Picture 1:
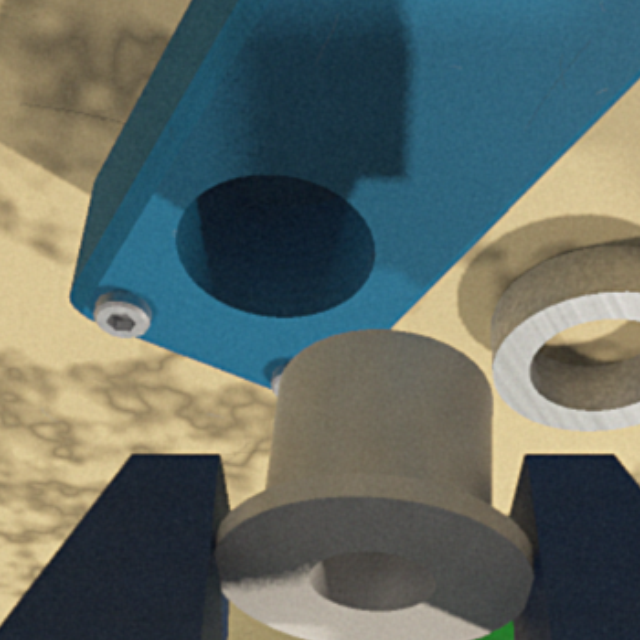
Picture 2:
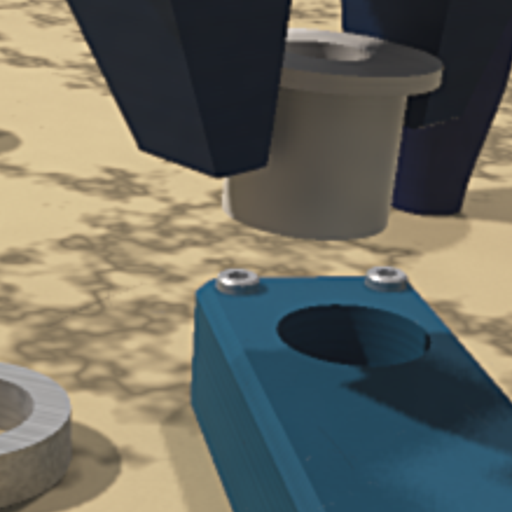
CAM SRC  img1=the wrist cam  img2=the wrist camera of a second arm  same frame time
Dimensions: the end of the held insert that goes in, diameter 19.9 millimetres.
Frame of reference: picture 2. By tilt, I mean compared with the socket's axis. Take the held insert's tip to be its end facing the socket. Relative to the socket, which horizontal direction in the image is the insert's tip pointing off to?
Left

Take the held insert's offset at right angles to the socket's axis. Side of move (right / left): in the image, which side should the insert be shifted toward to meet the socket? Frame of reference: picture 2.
Right

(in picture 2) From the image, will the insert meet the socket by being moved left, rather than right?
No

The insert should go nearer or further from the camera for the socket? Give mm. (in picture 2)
Further, 9 mm.

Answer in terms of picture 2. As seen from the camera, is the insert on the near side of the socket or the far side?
near
